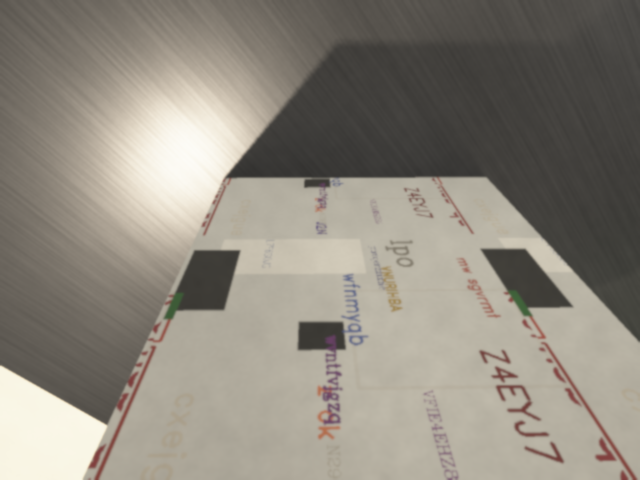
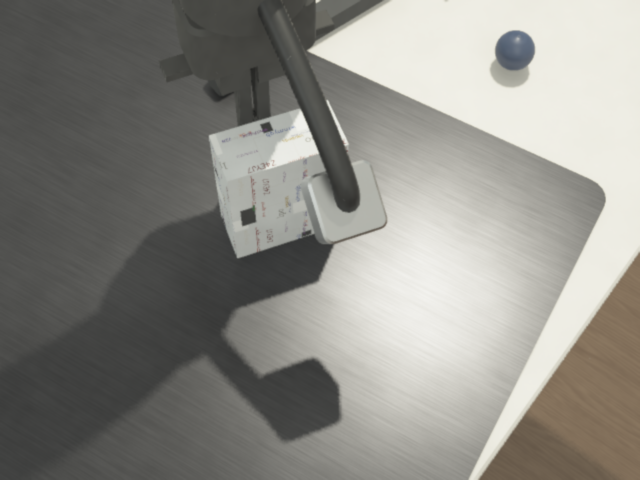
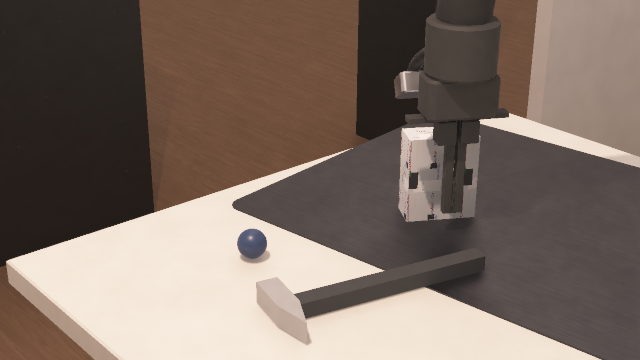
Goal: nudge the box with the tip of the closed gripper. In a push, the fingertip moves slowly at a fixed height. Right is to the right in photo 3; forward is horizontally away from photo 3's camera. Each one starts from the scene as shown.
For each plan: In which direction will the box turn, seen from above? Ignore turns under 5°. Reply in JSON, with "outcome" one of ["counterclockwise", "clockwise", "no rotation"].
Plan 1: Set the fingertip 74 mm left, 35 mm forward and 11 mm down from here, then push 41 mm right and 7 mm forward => {"outcome": "no rotation"}
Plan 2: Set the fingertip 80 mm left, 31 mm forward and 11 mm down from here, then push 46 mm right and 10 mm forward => {"outcome": "no rotation"}
